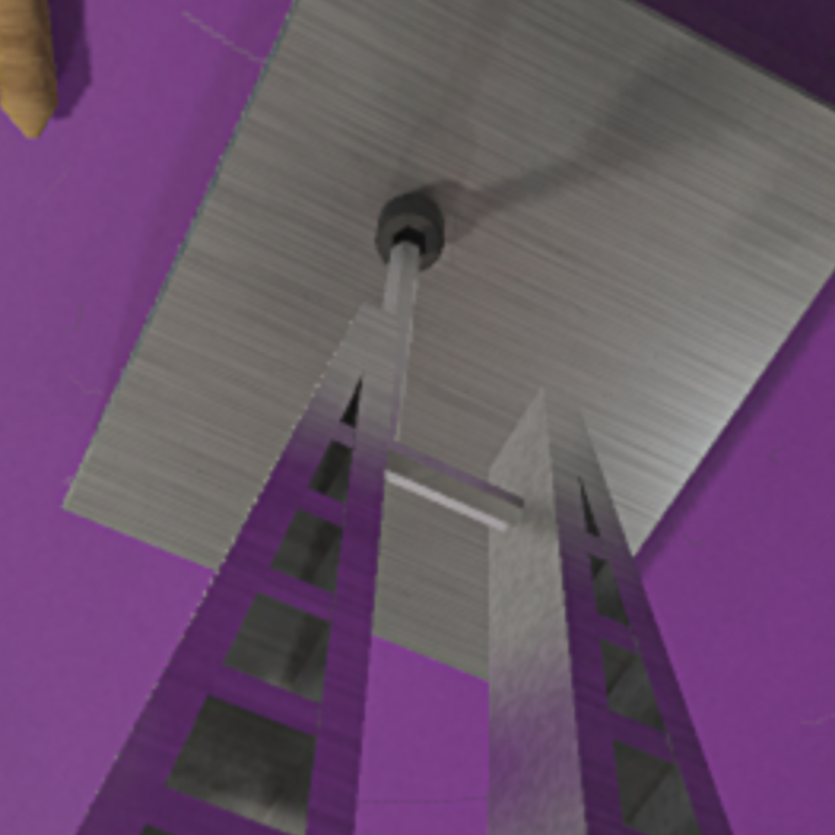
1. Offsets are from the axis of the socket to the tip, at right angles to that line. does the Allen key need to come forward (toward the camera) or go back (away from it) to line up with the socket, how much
forward, 0.7 mm
